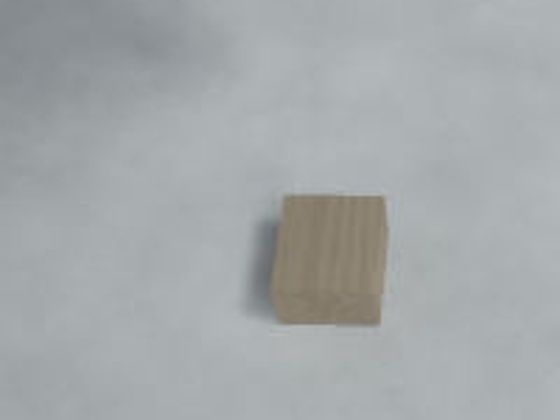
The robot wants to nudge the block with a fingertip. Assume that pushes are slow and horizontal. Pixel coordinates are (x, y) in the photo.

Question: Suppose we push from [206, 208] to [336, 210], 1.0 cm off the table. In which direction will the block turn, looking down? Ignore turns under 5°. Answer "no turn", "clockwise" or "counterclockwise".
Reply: clockwise
